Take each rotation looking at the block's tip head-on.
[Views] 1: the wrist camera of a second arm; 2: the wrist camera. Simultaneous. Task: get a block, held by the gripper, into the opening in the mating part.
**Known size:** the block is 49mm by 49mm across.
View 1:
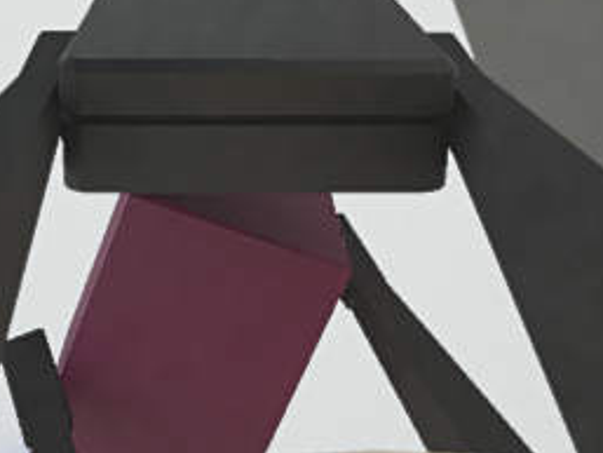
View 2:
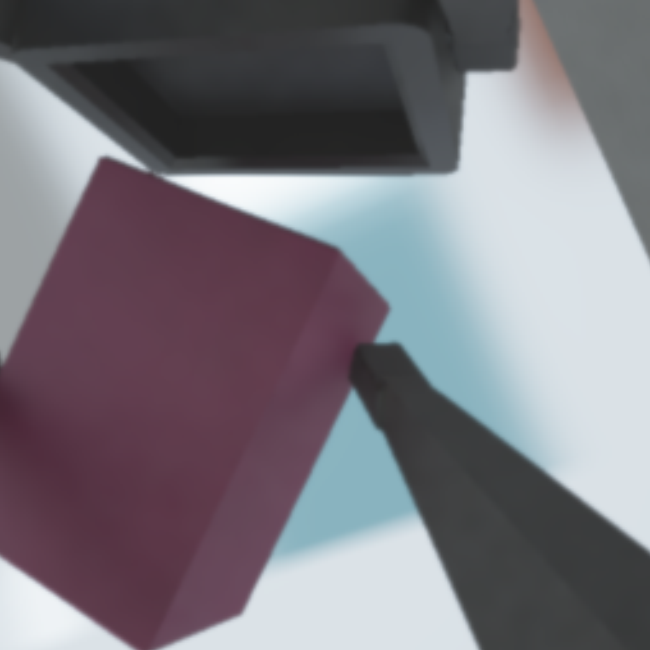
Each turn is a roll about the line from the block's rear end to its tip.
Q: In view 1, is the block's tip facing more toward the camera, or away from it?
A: toward
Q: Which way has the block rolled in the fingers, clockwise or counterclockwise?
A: clockwise
